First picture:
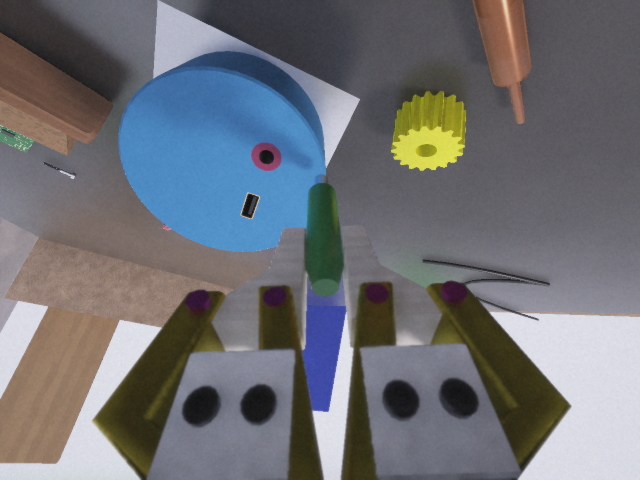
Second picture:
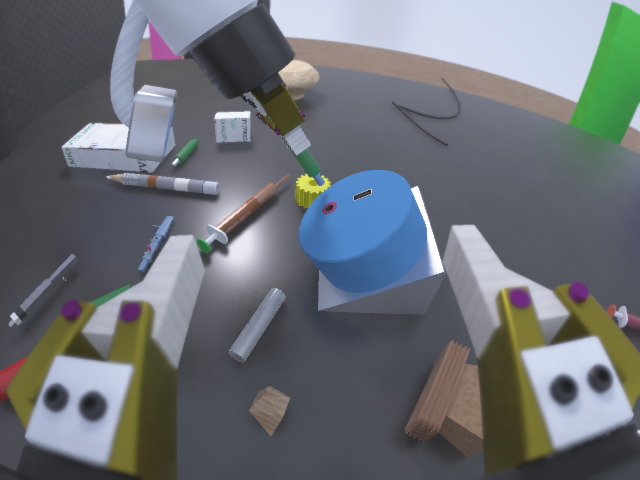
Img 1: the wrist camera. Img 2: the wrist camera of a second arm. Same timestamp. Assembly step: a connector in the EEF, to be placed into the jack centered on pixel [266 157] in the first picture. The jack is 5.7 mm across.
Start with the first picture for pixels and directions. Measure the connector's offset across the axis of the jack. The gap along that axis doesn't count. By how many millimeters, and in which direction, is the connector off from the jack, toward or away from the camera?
3 mm away from the camera
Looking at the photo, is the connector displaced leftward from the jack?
No
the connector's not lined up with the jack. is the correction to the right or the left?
to the left
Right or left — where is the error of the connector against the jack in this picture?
Right
